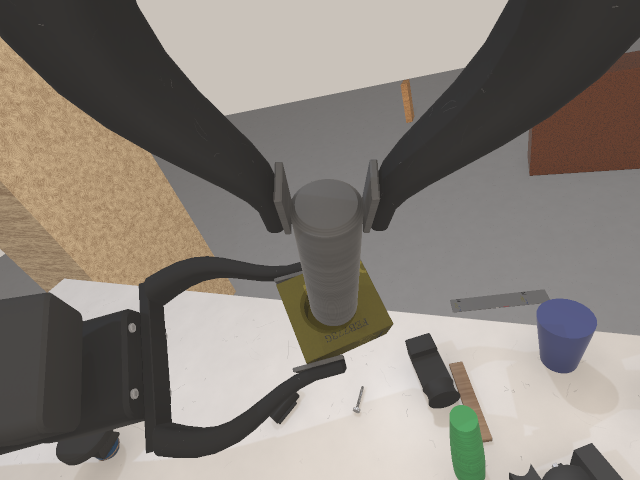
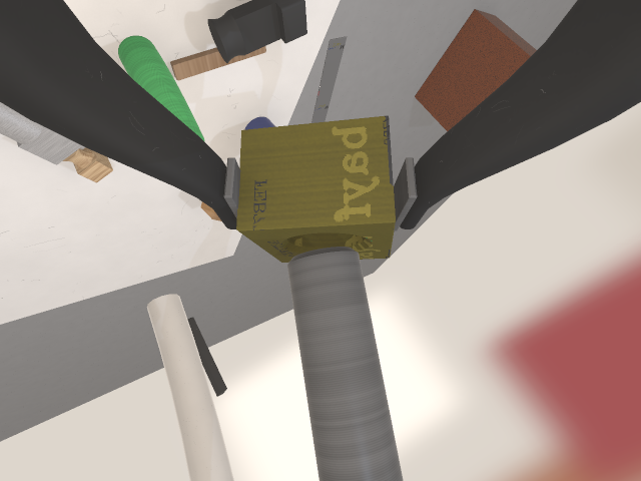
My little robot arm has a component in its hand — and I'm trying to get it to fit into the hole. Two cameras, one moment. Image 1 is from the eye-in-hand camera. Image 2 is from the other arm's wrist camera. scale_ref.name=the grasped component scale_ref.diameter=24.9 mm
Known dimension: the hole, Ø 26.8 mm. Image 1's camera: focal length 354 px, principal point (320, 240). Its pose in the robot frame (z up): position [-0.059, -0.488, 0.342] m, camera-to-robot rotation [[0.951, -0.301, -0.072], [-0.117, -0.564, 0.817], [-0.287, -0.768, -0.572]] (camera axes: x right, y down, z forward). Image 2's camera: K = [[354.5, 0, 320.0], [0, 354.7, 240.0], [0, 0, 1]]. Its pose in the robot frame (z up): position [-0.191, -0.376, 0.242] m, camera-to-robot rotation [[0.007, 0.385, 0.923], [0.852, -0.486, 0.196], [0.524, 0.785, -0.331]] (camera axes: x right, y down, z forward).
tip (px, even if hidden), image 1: (333, 304)
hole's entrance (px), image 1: (328, 304)
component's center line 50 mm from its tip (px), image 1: (330, 257)
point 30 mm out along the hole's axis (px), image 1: (326, 289)
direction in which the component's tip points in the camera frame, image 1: [0.06, 0.54, 0.84]
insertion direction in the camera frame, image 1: [0.05, 0.41, 0.91]
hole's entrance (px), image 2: (326, 245)
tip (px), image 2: (321, 254)
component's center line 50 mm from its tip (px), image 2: (348, 408)
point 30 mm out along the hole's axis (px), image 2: (327, 336)
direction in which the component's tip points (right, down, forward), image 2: [-0.17, -0.96, 0.22]
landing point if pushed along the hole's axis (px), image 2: (321, 247)
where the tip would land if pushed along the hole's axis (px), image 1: (333, 306)
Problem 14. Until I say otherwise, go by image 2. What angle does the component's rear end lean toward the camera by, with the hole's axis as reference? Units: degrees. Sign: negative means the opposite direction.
-2
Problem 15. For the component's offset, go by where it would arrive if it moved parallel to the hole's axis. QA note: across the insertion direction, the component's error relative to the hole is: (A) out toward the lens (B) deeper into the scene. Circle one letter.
B
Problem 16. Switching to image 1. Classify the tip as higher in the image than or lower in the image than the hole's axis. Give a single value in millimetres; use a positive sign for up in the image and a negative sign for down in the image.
-1
